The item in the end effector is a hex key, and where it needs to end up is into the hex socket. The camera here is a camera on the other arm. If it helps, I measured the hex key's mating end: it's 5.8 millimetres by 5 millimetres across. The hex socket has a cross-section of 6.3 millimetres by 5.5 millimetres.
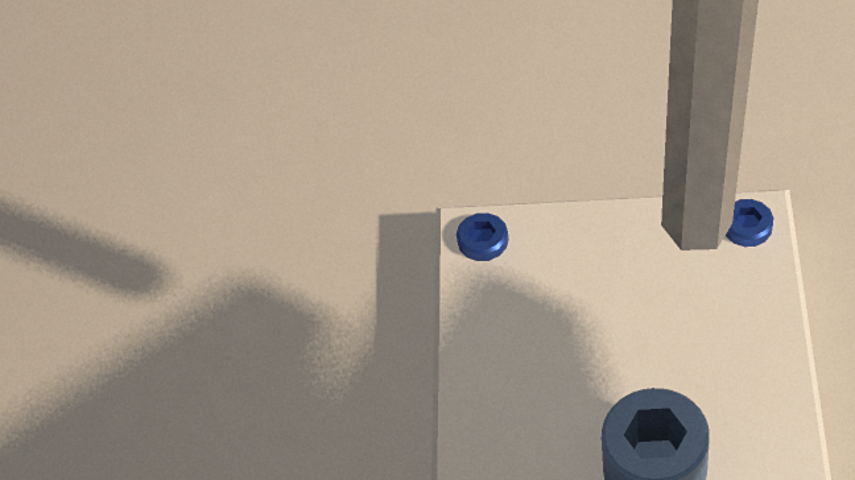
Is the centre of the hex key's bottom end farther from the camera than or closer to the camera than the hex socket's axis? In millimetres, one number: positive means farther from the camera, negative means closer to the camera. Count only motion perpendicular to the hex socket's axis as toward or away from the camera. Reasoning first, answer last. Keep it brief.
Bottom at (696, 226), hex socket at (655, 433)
Gap along the axis ≈ 33.7 mm
Pushed straight in, it lands at (688, 424)
Its miss has a component of 9.3 px farther from the camera
Scale that way ≈ 8.92 px/mm
Offset = 9.3 / 8.92 = 1.0 mm
So: 1.0

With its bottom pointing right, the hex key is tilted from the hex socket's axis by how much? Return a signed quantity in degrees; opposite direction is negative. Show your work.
Bottom at (696, 226)
20 mm back along its center line: (710, 63)
If it were straight, that would be at (703, 60)
The difference has a component of 6.9 px right
At about 14.25 px/mm, that's 6.9 / 14.25 = 0.5 mm
Its back end leans asin(0.5 / 20) = 1° that way, so its bottom points left
So: -1
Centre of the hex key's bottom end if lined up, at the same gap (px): (656, 236)
